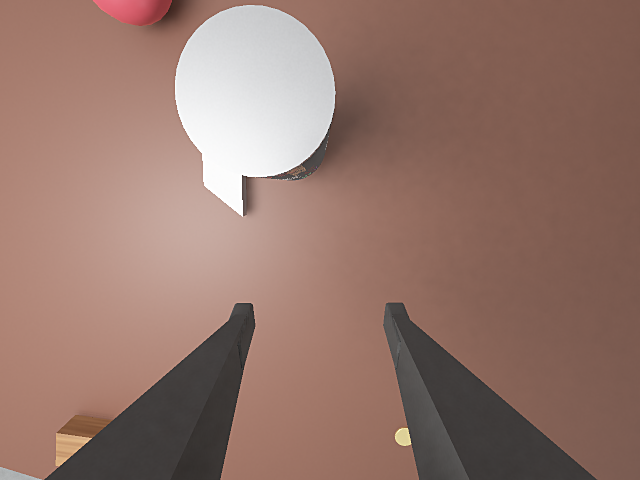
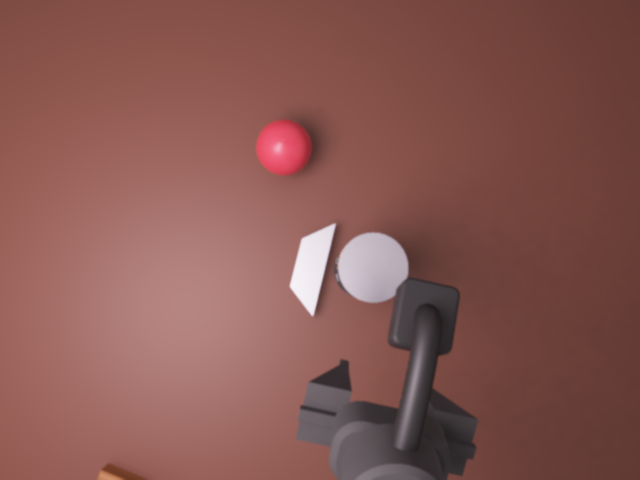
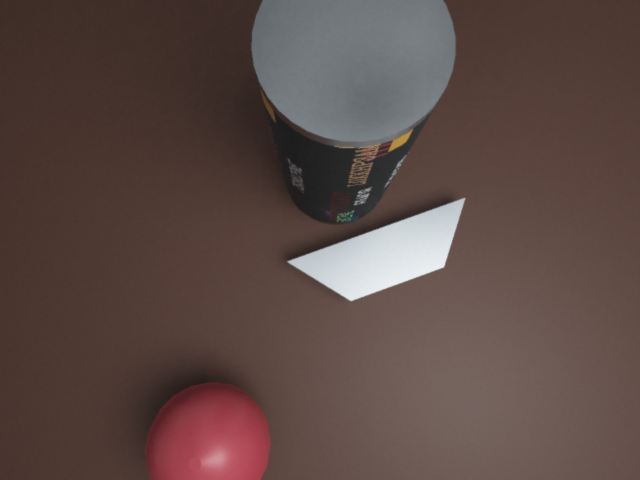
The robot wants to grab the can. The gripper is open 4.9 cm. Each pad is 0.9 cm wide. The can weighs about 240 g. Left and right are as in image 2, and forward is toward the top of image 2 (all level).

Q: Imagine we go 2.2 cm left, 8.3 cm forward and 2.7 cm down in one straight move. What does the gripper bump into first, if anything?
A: The can
